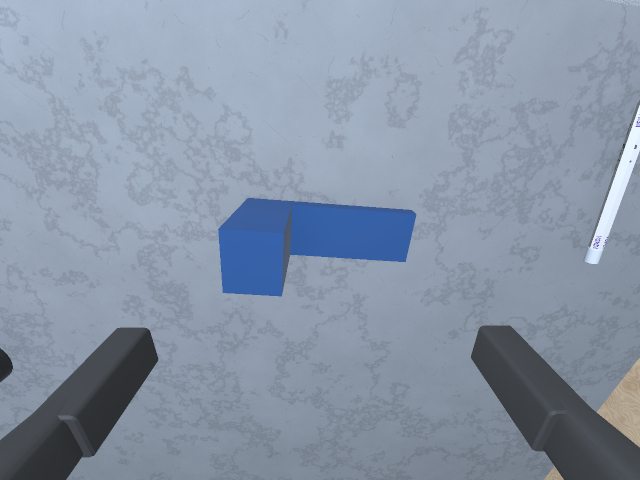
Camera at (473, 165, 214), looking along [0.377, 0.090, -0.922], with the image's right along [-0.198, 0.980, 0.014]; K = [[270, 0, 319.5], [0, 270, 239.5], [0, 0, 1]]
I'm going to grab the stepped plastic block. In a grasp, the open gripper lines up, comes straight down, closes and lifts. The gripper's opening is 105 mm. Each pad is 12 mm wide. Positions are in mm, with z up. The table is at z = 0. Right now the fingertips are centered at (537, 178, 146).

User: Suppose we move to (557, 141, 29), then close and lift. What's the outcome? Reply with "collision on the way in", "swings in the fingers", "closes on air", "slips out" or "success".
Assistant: success

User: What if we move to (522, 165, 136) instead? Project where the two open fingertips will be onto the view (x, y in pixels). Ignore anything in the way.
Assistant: (128, 282) and (442, 281)
